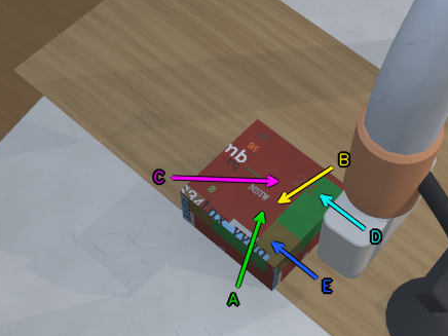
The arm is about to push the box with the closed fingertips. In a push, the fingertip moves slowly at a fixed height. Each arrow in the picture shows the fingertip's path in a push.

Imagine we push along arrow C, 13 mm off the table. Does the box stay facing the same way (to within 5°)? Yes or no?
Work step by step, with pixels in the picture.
The push goes from (173, 177) to (276, 181).
In the picture, it goes mostly right.
The center of mass is at (264, 203). Projected to the push's height, it's at (264, 209).
The push's line passes above the center of mass.
Pushing right, above the center of mass, turns it clockwise.
Answer: No
